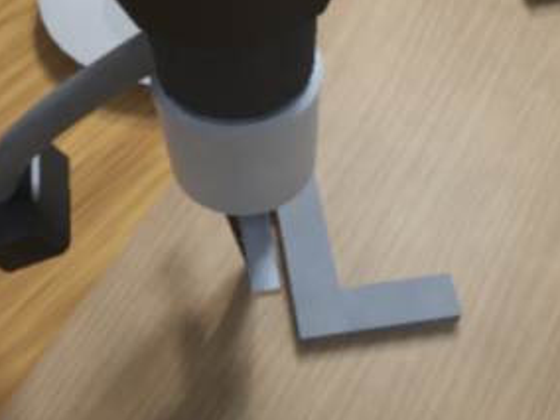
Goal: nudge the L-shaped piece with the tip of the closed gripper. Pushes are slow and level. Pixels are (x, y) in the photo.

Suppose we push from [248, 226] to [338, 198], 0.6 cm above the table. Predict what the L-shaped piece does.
It slides, and turns clockwise by about 30° (seen from above).

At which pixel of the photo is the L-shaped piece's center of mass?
[341, 273]
